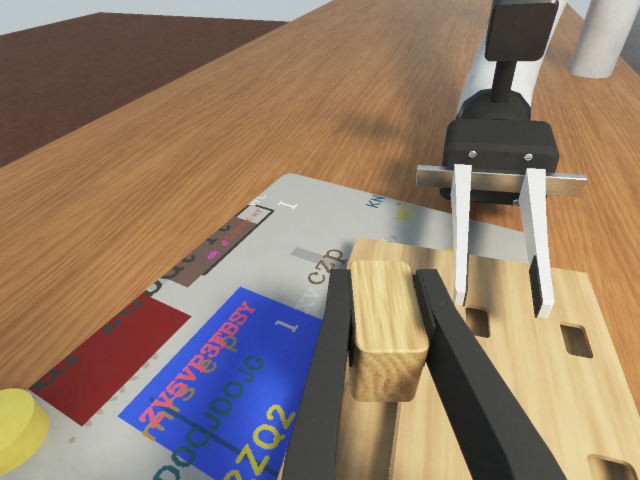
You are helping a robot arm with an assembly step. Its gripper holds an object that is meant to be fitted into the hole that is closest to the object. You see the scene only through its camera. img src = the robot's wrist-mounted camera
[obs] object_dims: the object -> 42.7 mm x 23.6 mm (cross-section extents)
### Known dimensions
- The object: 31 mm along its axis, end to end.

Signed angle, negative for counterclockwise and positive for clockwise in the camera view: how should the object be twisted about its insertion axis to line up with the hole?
15.4°
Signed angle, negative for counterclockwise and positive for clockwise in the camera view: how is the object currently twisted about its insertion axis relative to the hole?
-15.4°
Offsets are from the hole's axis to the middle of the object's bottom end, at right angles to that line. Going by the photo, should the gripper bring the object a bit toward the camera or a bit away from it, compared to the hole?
A bit toward the camera, 14.9 mm.
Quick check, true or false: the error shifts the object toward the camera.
False
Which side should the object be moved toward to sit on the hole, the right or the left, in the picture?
left
